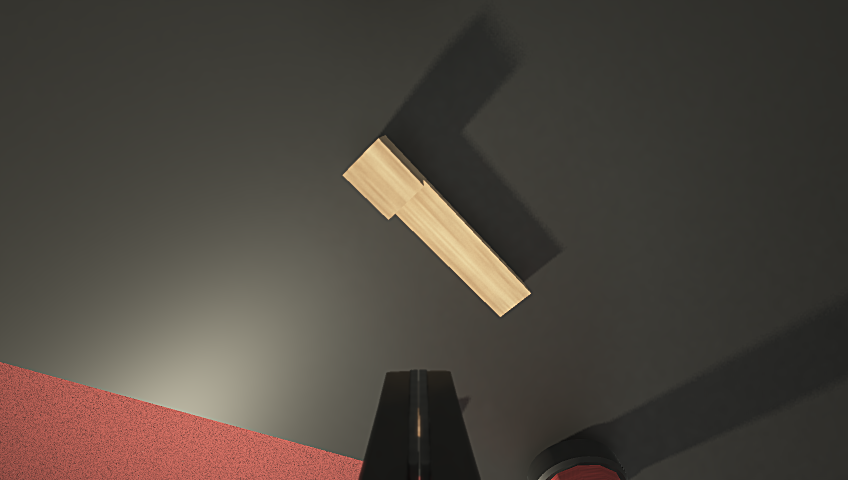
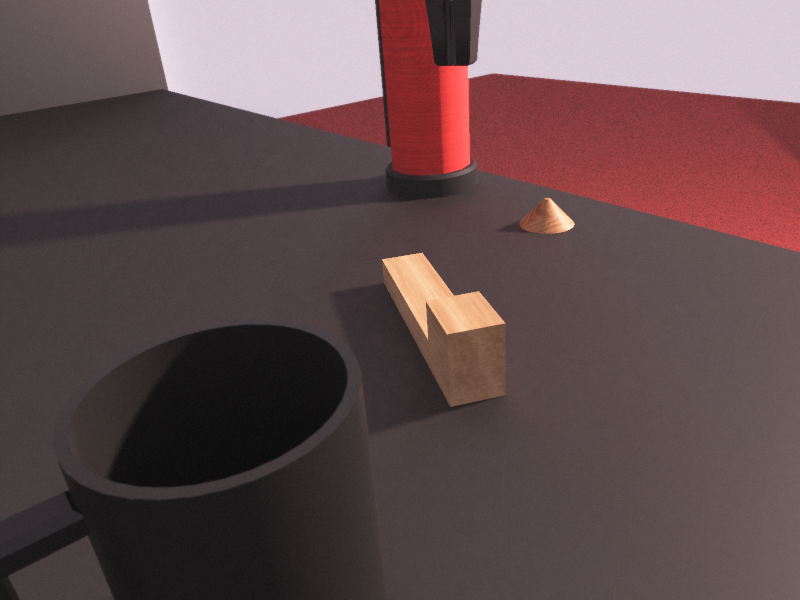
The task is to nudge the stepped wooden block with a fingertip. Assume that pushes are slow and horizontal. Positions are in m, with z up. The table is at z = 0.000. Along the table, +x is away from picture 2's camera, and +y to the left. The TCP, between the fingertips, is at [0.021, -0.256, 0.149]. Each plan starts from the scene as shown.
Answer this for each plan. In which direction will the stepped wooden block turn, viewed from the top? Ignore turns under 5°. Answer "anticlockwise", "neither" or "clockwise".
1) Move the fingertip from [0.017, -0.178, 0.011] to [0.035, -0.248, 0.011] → clockwise
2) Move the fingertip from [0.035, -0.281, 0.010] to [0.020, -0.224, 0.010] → anticlockwise
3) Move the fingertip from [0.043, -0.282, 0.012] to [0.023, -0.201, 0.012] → anticlockwise
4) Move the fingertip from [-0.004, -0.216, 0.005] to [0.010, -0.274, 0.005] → anticlockwise
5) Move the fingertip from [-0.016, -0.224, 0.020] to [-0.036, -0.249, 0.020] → anticlockwise
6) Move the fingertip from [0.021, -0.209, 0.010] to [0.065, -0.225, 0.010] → clockwise
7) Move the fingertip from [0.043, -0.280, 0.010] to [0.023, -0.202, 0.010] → anticlockwise
